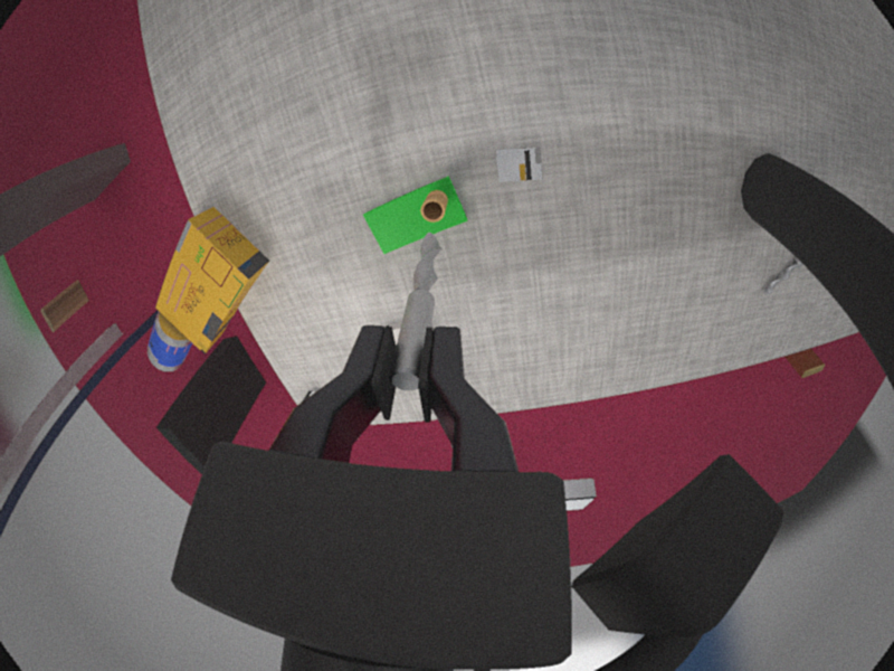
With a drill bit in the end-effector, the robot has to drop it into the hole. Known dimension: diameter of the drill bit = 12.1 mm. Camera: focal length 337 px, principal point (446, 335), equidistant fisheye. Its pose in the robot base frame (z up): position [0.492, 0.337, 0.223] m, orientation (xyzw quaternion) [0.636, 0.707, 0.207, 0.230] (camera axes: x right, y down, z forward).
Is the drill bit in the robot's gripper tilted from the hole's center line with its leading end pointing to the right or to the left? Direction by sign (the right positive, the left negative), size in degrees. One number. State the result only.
-2
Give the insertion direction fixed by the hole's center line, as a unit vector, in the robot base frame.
[0.00, 0.00, -1.00]
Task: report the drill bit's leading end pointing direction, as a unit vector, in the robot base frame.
[-0.10, -0.02, -0.99]
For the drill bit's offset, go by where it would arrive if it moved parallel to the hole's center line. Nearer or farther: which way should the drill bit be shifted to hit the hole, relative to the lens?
Nearer
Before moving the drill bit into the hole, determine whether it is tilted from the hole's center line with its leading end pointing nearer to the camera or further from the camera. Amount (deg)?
Nearer, 6°
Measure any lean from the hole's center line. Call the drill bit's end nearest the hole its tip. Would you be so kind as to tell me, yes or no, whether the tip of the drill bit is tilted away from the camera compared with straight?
No
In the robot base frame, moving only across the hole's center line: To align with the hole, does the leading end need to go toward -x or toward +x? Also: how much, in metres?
-x, 0.0109 m
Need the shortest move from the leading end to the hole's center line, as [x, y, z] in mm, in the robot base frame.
[-10.9, -3.6, 0.0]
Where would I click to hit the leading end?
(432, 241)
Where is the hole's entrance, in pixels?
(432, 210)
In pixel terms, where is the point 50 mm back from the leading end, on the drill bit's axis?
(423, 288)
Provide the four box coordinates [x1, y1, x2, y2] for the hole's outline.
[423, 201, 442, 219]
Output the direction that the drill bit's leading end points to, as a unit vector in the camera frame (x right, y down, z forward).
[0.05, -0.67, 0.74]
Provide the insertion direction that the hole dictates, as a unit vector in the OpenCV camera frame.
[0.06, -0.59, 0.81]
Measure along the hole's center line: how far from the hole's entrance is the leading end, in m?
Can't tell exactly from this far: roughly 0.0090 to 0.0320 m. A closer look would help.
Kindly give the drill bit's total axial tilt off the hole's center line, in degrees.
6°
